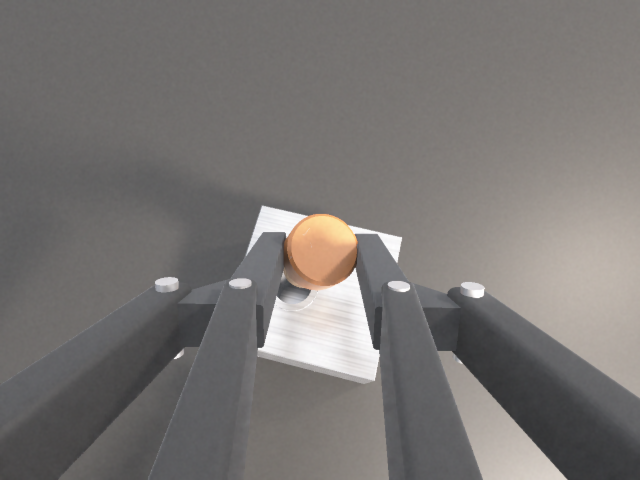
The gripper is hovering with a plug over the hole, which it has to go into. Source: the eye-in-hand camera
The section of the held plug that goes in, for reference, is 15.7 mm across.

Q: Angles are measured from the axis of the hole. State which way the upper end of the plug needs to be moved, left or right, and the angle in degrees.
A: Left, 14 degrees
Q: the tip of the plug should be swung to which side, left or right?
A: right
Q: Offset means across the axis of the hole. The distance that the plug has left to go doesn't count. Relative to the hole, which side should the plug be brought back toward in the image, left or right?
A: Left
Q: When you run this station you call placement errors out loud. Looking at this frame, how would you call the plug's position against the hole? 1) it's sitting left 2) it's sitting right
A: 2
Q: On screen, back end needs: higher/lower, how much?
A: Higher, 6°
